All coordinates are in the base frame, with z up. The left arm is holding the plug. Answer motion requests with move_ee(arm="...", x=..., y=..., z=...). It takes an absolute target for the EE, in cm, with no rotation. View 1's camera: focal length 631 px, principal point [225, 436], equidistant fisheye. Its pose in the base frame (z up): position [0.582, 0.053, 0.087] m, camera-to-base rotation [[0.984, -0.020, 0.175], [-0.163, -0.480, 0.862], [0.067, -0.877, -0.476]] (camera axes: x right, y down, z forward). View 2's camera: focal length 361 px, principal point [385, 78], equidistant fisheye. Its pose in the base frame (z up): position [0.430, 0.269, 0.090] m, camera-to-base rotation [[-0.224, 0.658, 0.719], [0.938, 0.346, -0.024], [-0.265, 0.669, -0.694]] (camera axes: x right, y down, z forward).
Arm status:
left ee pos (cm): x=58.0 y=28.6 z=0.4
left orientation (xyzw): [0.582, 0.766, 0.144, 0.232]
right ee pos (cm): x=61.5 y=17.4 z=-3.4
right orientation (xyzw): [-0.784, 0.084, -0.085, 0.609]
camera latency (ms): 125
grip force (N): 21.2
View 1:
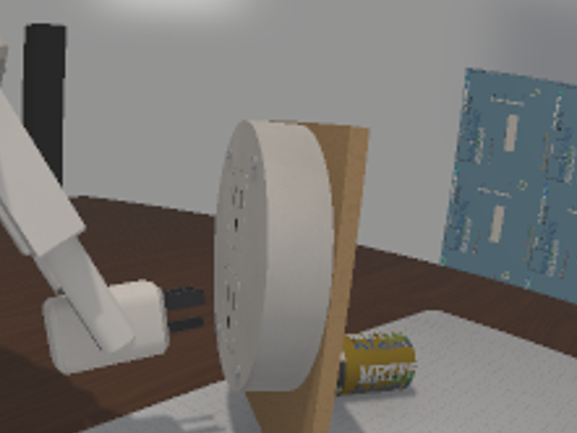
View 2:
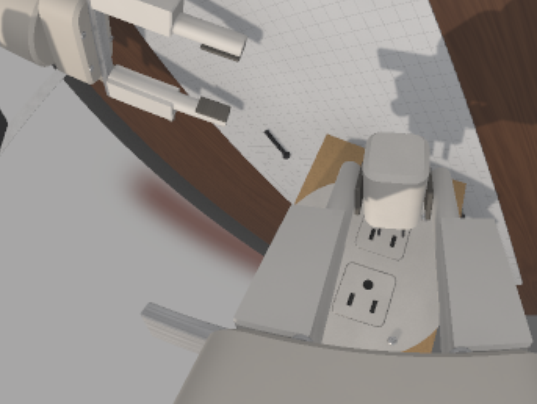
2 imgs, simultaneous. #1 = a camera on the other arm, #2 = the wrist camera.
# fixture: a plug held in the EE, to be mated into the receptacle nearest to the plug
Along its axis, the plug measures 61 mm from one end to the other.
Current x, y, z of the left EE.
x=58.0 y=28.6 z=0.4
